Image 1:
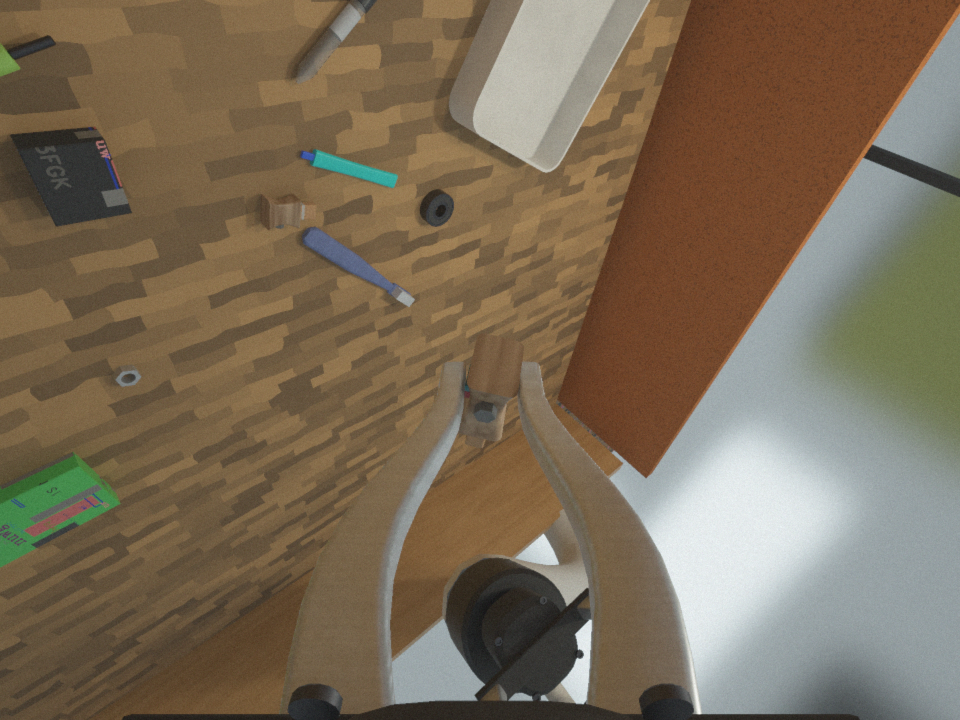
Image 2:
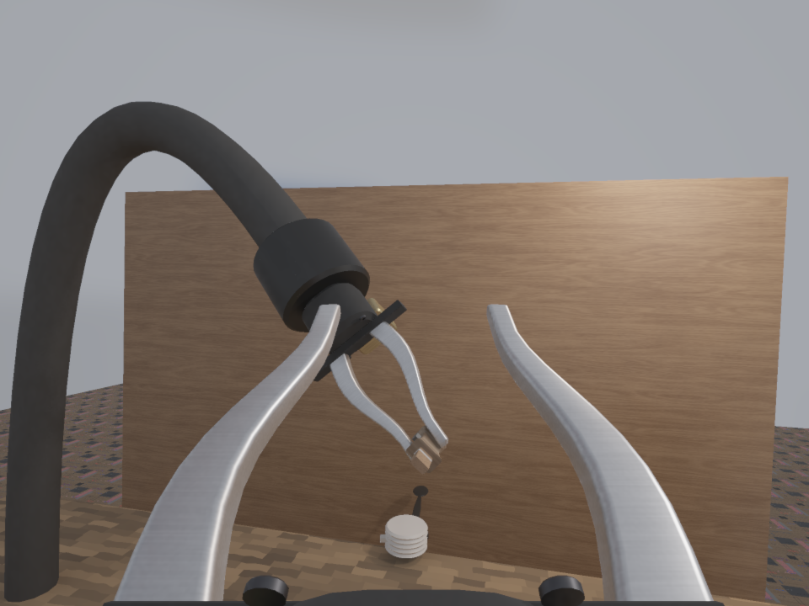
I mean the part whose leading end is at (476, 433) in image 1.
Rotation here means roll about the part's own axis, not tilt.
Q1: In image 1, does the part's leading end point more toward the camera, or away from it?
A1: Away

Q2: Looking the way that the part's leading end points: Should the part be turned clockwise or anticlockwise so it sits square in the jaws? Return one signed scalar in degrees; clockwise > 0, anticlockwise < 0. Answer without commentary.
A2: -8

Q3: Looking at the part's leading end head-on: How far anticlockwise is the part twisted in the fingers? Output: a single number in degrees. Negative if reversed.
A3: 8
